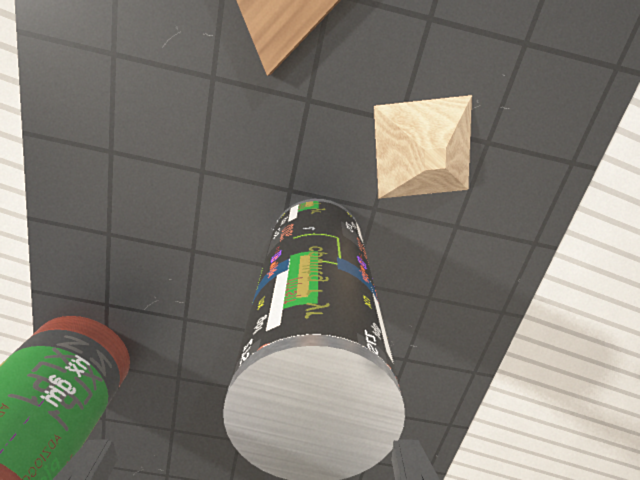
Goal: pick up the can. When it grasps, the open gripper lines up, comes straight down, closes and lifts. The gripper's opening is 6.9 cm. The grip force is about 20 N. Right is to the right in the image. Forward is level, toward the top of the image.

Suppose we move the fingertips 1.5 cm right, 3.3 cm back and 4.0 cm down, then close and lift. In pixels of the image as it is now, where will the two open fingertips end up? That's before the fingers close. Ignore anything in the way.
(223, 420) and (409, 420)

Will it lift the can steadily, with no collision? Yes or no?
No

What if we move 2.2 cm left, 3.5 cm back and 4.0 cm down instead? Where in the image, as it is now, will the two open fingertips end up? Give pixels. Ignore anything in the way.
(126, 424) and (310, 424)

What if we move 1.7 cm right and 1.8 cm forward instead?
(175, 392) and (472, 392)

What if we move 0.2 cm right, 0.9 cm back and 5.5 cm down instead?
(191, 342) and (370, 342)

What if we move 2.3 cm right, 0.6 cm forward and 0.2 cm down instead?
(206, 425) and (483, 425)
